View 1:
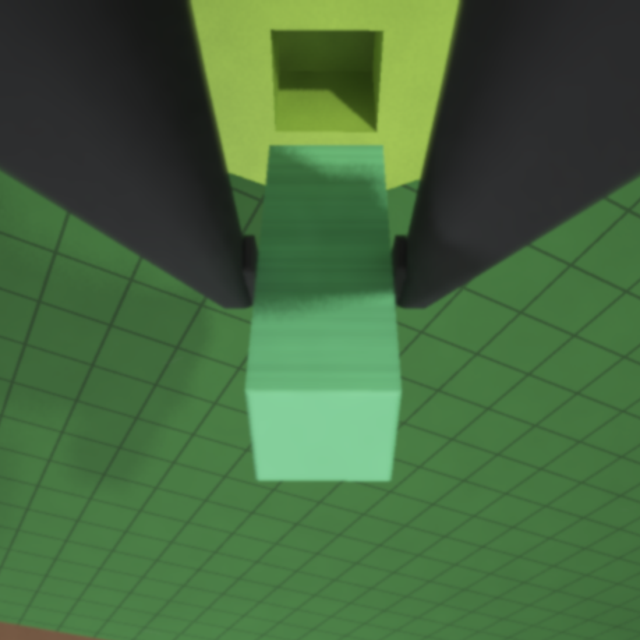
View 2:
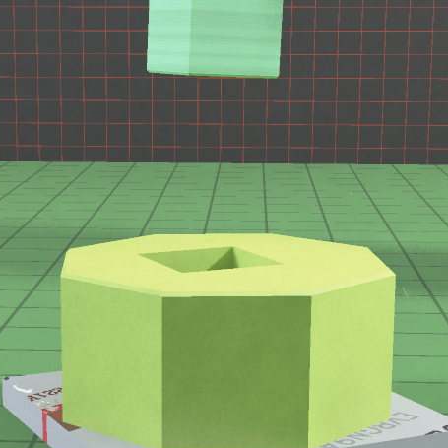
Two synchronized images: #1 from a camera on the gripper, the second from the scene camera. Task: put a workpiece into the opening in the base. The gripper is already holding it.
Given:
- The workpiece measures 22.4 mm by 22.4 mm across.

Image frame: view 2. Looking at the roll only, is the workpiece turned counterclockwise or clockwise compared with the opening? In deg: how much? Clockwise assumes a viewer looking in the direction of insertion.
0 degrees
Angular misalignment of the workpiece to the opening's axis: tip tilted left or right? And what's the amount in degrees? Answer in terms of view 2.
left, 2 degrees
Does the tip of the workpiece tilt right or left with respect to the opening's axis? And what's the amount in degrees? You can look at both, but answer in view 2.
left, 2 degrees
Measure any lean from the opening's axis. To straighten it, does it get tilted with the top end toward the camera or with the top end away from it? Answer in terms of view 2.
Top toward
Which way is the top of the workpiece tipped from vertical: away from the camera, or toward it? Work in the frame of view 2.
away
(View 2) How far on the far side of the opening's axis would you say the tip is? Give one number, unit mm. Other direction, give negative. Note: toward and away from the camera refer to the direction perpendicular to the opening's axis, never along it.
0
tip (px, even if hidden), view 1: [326, 192]
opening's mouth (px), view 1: [326, 83]
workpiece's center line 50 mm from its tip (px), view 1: [324, 367]
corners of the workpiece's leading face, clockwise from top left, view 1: [272, 145], [380, 146], [374, 234], [277, 234]
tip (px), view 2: [211, 75]
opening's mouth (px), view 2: [209, 258]
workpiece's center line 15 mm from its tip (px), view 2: [214, 7]
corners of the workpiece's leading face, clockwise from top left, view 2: [149, 72], [231, 75], [275, 78], [189, 75]
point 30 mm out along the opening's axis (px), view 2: [210, 130]
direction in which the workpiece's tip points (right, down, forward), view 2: [-0.04, 0.98, 0.18]
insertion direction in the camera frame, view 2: [0.00, 0.98, 0.21]
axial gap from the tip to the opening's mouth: 42 mm
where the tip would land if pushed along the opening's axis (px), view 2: [210, 258]
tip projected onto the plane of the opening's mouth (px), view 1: [325, 82]
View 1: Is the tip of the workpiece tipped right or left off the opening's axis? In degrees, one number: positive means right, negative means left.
0
